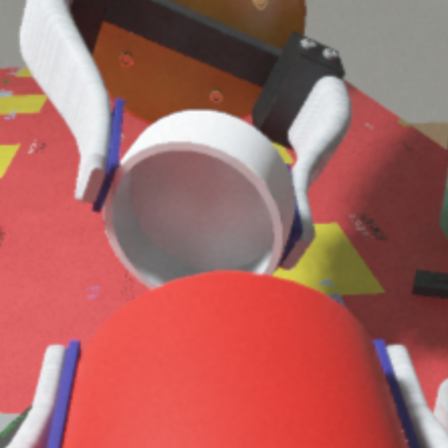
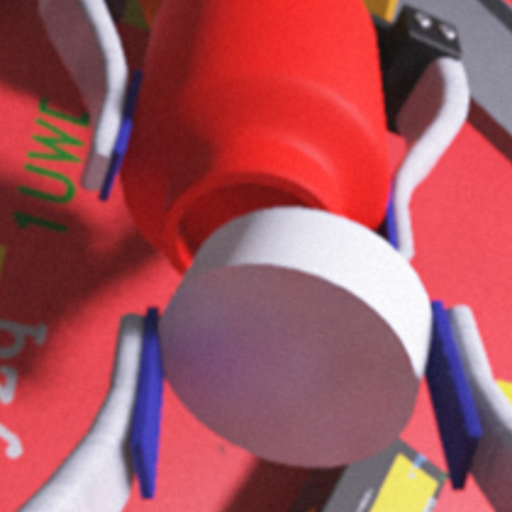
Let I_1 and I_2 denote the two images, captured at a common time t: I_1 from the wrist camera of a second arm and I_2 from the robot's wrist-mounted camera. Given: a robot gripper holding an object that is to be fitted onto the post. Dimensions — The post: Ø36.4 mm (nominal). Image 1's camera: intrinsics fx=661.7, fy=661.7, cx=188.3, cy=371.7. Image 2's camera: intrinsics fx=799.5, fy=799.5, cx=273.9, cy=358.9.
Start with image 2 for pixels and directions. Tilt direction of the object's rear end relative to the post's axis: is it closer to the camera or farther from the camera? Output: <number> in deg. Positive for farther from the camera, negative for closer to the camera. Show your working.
If it were straight, the object would be seen about 47° from end-on
It's seen about 41° from end-on
Its rear end leans 47 - 41 = 6° closer to the camera, so its leading end points farther from the camera
Answer: -6
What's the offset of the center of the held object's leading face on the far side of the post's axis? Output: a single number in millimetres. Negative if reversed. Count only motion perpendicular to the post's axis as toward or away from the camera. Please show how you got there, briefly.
Image 2: leading end at [306, 316], post at [251, 243]
Image 1: leading end at [190, 231], post at [224, 342]
Let g be the gap along the axis, d the offset away from image 2's camera, and s the offset to the right in image 2
s ≈ 10.5 mm
In image 2 it looks 11.6 mm out along the axis: 0.67 g + 0.75 d - 0.04 s = 11.6
In image 1 it looks 25.6 mm out along the axis: 0.64 g - 0.68 d + 0.34 s = 25.6
Solving: g = 26.4 mm, d = -7.6 mm
Answer: -7.6
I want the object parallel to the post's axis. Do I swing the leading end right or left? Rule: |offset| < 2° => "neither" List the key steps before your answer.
Leading end at [306, 316]
10 mm back along its center line: [291, 354]
If it were straight, that would be at [306, 361]
The difference has a component of 15.2 px left
At about 6.17 px/mm, that's 15.2 / 6.17 = 2.5 mm
Its rear end leans asin(2.5 / 10) = 14° that way, so its leading end points right
Answer: left
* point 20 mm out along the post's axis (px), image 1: [221, 286]
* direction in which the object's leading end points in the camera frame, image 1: [-0.27, 0.66, -0.70]
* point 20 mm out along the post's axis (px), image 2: [246, 317]
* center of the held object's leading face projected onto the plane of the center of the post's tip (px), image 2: [306, 216]
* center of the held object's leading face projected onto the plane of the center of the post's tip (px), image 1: [191, 300]
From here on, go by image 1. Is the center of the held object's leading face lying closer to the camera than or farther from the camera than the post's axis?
closer
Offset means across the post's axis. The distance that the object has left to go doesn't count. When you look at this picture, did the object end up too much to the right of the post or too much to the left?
left
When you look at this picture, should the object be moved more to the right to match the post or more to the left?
right
